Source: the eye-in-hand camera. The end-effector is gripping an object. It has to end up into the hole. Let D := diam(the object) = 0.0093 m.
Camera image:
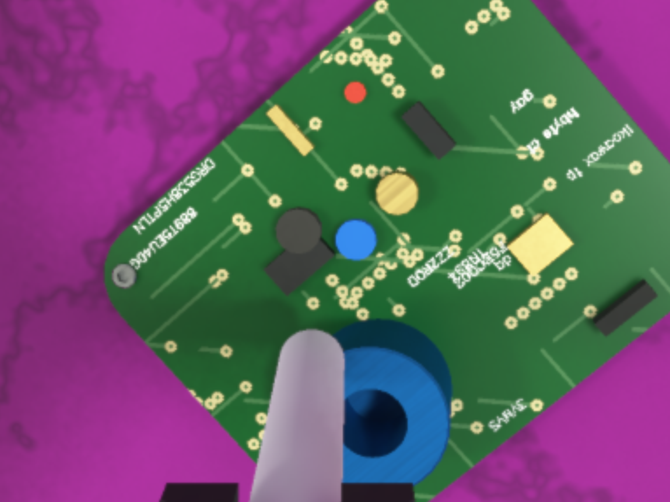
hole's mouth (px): (371, 423)
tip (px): (311, 360)
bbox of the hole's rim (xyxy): [335, 388, 407, 457]
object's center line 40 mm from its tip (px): (300, 464)
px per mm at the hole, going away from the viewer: 6.4
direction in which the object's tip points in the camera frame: [0.00, -0.19, 0.98]
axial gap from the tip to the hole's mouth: 4.7 mm
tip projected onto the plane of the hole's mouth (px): (316, 351)
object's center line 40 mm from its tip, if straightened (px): (264, 465)
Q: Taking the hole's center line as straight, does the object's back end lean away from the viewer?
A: no
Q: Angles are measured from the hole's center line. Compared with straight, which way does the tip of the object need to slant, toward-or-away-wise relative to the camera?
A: Toward the camera
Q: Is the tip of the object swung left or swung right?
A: It's swung left.
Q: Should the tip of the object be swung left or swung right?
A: It should be swung right.
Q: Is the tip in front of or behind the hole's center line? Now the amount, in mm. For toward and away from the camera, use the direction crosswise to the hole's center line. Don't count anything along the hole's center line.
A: in front, 7.7 mm
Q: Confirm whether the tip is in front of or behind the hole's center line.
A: in front
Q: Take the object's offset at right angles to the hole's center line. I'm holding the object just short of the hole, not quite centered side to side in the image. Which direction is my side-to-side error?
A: Leftward.
